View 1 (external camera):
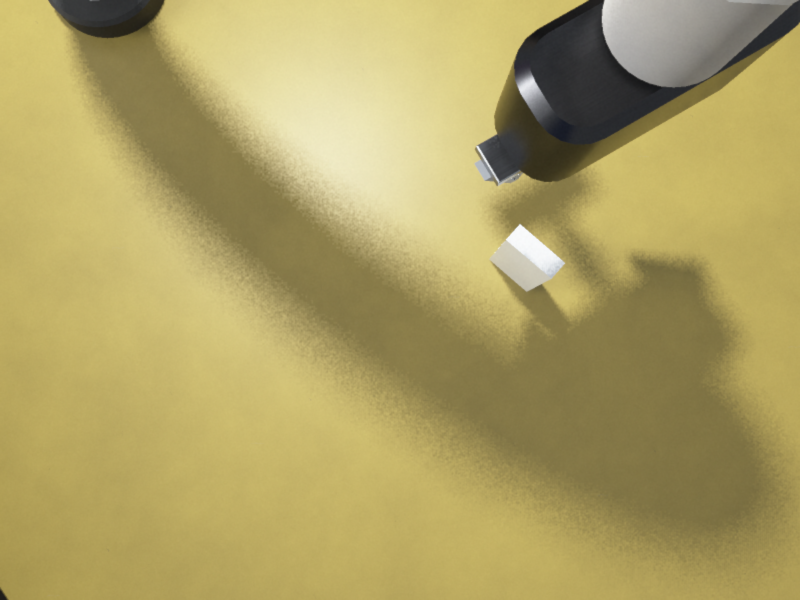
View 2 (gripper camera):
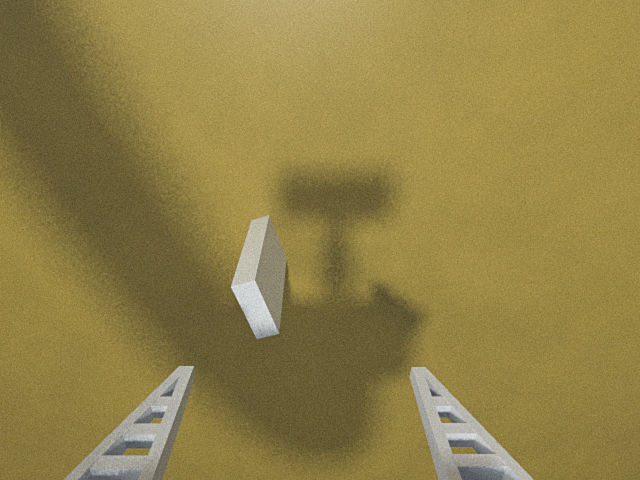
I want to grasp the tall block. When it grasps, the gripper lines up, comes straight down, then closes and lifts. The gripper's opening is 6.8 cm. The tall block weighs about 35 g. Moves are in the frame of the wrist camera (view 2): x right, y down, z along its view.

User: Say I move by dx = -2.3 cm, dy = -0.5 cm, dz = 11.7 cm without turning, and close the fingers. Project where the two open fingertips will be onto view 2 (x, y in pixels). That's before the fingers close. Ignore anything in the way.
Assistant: [218, 297] and [329, 299]

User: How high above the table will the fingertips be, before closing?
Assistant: 5.0 cm

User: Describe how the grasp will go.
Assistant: It's held firmly, and lifts cleanly.

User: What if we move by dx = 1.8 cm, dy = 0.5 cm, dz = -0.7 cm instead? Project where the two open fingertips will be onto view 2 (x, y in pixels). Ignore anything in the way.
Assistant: [246, 395] and [474, 395]

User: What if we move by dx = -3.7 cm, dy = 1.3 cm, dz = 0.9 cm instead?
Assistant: [92, 401] and [296, 401]
